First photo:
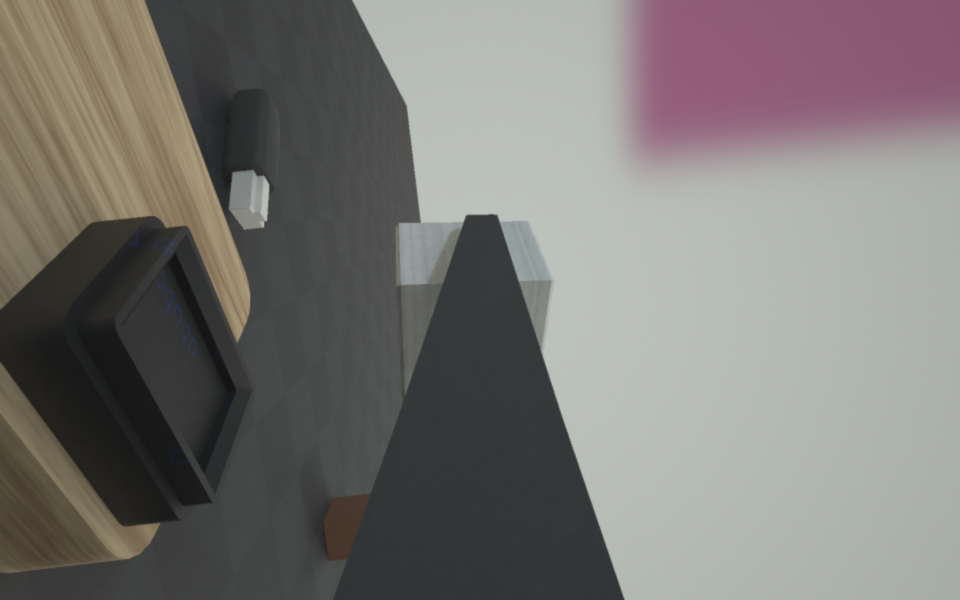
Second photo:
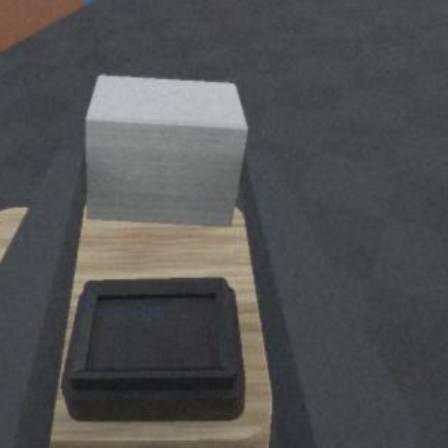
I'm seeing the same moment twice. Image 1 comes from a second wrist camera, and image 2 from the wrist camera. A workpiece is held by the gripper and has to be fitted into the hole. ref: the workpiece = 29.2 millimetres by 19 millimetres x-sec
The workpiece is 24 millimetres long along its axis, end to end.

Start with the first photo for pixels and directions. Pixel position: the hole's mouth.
(200, 363)

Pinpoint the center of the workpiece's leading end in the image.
(398, 323)

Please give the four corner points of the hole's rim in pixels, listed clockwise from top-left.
(187, 250), (246, 389), (214, 476), (134, 327)

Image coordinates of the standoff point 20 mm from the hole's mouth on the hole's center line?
(328, 349)

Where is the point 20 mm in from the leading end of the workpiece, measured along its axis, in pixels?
(511, 318)

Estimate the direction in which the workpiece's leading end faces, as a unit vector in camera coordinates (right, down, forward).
[-0.99, 0.04, -0.14]

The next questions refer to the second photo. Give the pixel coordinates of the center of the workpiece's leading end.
(159, 196)

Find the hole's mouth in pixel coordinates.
(153, 323)

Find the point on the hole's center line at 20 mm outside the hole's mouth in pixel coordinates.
(146, 263)

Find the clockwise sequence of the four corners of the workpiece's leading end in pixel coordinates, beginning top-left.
(100, 170), (219, 176), (227, 227), (90, 220)

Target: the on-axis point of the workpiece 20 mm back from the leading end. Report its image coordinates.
(165, 116)

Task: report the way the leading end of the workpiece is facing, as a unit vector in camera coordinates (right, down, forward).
[-0.06, 0.88, 0.48]

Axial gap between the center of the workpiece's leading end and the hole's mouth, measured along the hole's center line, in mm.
30.2 mm

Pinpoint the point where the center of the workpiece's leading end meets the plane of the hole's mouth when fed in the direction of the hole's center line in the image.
(168, 290)

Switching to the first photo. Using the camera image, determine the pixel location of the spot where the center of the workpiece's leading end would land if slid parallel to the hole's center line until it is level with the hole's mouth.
(225, 342)

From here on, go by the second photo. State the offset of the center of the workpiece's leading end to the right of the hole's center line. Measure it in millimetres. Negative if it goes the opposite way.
4.4

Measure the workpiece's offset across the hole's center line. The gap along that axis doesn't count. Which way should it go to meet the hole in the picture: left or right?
Left

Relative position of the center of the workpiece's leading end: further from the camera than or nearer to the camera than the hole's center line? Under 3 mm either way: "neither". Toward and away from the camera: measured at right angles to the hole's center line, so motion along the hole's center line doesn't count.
further

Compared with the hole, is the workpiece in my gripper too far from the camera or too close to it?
It's too far from the camera.

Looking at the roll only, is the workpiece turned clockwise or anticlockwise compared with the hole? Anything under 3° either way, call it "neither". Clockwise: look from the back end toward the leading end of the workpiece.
neither

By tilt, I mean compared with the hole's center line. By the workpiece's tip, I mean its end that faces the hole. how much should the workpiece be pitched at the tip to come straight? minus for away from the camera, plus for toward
-2°

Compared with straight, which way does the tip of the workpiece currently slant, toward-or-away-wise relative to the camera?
Toward the camera

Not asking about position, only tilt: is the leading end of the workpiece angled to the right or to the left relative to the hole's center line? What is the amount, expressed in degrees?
left, 8°
